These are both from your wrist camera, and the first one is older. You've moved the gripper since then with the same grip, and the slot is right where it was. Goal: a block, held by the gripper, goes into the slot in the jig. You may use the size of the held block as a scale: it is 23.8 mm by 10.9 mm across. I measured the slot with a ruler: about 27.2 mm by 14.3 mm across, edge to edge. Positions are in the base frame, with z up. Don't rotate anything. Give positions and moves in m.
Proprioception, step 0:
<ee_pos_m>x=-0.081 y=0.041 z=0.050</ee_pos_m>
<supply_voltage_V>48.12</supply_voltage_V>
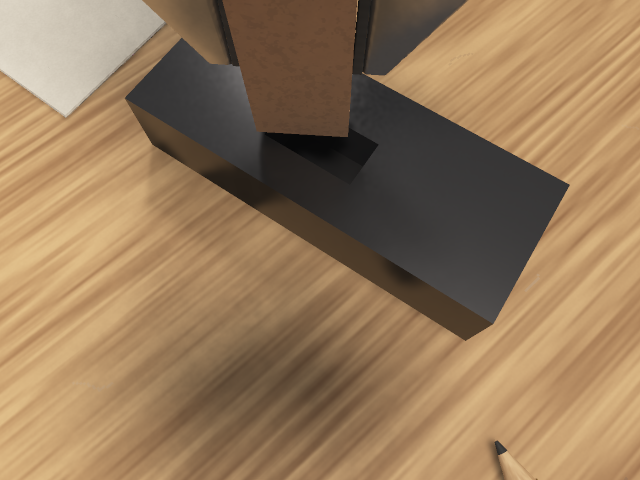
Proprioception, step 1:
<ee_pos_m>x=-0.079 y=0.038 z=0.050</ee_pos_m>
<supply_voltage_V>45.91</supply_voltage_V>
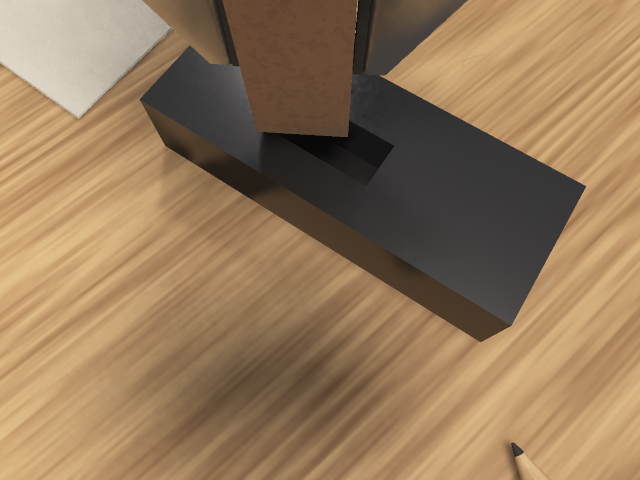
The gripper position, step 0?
x=-0.081 y=0.041 z=0.050
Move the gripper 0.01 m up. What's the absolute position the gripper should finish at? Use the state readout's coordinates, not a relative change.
x=-0.079 y=0.038 z=0.060
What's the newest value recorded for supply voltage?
45.91 V
